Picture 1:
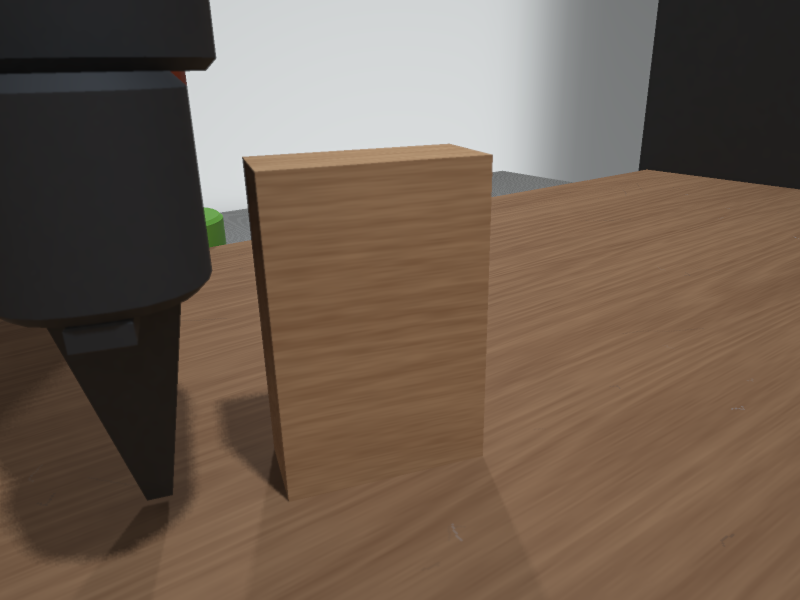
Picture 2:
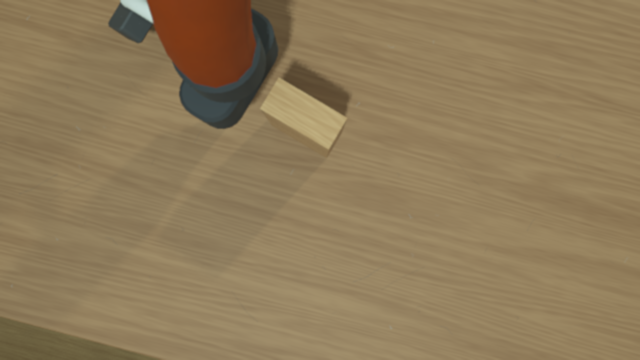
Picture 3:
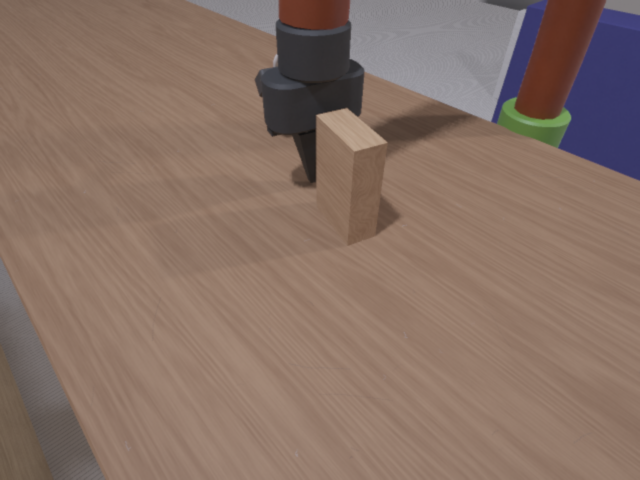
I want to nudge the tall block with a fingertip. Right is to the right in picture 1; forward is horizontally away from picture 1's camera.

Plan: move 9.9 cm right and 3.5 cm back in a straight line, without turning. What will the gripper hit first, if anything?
The tall block
